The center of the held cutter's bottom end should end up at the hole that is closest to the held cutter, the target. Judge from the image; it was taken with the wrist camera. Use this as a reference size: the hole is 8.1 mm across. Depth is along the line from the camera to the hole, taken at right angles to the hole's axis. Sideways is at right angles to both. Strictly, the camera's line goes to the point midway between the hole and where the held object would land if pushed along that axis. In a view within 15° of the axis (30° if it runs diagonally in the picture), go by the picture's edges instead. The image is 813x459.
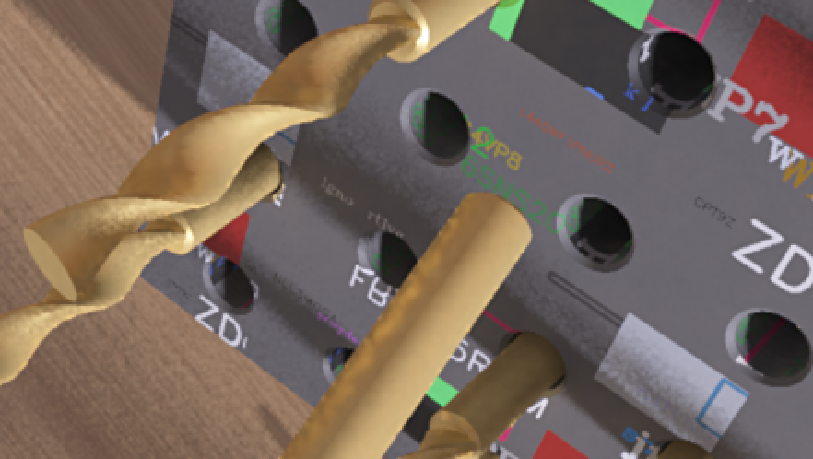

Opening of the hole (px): (672, 73)
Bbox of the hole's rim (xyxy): [634, 33, 711, 112]
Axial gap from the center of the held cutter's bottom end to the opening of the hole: 27 mm
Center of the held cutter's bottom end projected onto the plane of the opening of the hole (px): (652, 86)
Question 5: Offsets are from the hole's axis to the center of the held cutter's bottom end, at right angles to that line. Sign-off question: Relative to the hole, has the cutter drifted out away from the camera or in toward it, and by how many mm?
Out away from the camera, 3 mm
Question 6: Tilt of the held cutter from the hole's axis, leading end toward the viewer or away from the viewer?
Toward
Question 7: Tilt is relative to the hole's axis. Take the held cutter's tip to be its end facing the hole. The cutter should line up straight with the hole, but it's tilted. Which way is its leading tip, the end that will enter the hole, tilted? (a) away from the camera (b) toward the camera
b
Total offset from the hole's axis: 3 mm
